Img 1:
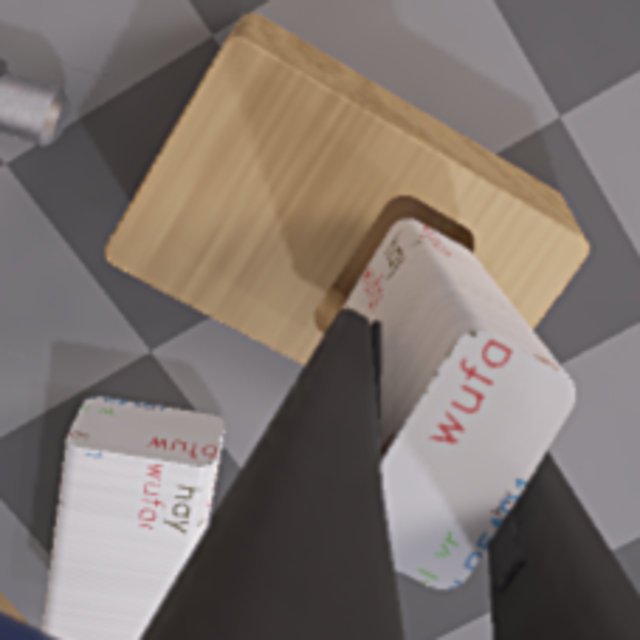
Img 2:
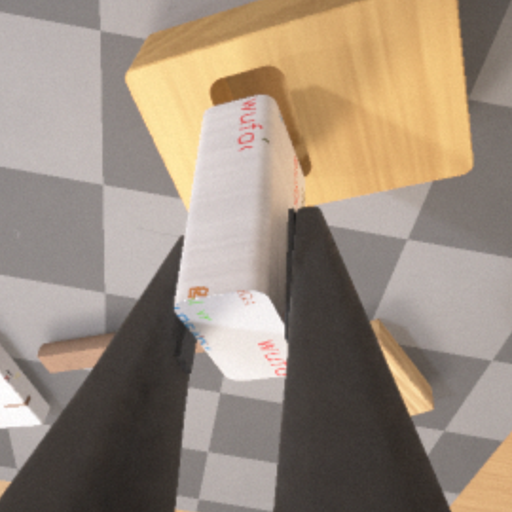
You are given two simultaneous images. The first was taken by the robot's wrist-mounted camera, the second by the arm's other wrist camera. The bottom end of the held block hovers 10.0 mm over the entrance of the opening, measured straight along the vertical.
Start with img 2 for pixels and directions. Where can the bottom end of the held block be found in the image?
(256, 151)
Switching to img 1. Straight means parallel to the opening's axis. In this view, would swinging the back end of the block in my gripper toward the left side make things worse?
No
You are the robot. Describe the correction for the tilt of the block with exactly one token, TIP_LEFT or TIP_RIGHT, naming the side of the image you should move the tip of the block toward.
TIP_RIGHT
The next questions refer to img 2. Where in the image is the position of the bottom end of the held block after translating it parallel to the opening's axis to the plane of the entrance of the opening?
(260, 131)
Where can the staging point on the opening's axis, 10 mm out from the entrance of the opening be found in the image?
(259, 152)
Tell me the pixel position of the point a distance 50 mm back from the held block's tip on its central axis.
(245, 327)
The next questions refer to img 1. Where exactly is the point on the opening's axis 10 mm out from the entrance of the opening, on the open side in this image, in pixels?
(395, 307)
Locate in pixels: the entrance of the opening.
(393, 281)
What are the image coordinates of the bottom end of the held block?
(397, 310)
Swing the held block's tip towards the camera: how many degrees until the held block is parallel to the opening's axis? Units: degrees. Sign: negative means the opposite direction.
8.3
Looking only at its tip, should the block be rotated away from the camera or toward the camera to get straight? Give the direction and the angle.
Toward the camera, 8.3°
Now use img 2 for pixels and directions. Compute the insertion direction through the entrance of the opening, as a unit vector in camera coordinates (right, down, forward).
[0.10, -0.67, 0.74]
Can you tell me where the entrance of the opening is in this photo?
(262, 131)
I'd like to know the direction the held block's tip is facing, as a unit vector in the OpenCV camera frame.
[0.05, -0.79, 0.61]
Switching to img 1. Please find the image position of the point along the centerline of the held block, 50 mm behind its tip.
(456, 450)
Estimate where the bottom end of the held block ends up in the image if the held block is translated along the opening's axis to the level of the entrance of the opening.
(395, 283)
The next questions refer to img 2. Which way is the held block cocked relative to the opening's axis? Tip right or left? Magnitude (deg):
left, 3.7°
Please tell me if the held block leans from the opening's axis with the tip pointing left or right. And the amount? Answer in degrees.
left, 3.7°
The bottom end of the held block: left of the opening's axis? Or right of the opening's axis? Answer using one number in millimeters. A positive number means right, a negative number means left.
-0.6
